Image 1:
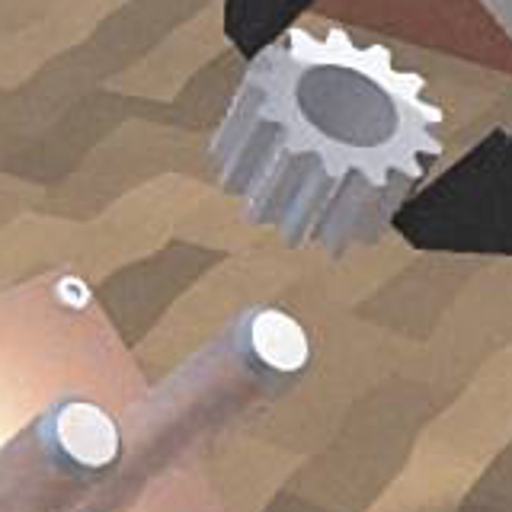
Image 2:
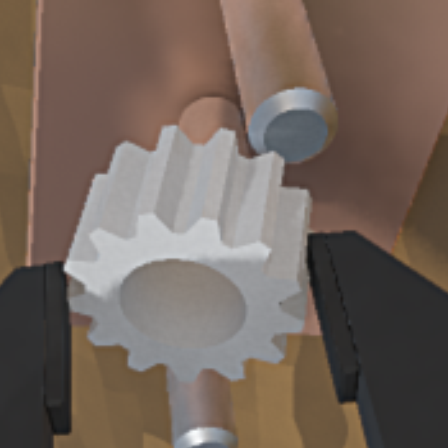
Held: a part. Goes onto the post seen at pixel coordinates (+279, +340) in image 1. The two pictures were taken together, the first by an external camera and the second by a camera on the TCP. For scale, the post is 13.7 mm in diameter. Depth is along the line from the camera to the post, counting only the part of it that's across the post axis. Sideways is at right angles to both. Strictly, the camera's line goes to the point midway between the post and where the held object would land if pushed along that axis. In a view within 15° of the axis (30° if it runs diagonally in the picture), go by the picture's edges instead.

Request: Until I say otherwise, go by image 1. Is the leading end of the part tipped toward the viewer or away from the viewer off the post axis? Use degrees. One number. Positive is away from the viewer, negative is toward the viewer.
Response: 0
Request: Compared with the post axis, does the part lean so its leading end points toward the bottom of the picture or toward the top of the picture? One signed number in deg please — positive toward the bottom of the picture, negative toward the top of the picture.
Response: 14
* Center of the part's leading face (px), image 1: [305, 177]
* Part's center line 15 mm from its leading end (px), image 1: [344, 109]
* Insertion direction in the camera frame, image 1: [-0.47, 0.43, 0.77]
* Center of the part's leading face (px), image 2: [201, 217]
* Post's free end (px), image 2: [295, 135]
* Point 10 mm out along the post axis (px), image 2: [306, 177]
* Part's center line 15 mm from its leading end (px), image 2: [183, 299]
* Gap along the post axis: 21.6 mm
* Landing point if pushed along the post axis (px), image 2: [187, 119]
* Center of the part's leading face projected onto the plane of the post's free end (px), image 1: [228, 245]
